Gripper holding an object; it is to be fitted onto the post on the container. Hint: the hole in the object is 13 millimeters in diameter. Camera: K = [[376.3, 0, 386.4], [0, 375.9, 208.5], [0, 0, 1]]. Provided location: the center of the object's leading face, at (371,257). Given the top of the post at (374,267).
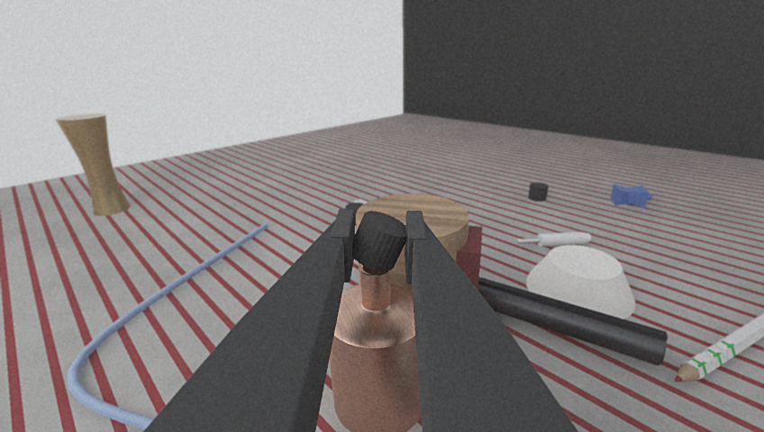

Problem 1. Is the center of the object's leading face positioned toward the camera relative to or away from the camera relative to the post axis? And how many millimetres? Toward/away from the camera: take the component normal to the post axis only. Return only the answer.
Toward, 1.4 mm
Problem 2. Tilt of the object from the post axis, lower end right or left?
Left
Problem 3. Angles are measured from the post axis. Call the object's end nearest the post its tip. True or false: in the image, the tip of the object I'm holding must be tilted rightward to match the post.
True
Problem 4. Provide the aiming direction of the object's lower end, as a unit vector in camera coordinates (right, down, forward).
[-0.39, 0.86, 0.33]
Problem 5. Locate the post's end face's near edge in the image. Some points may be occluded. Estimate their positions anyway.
(375,275)
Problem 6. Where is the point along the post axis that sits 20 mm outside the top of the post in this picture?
(373,220)
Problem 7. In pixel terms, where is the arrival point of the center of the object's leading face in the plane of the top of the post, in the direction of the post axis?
(372,269)
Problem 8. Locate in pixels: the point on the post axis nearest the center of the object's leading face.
(374,255)
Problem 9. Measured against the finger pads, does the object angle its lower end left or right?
Left
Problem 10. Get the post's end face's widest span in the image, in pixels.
30 px
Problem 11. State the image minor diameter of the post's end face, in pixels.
16 px
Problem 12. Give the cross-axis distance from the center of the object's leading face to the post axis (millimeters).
1.7 mm
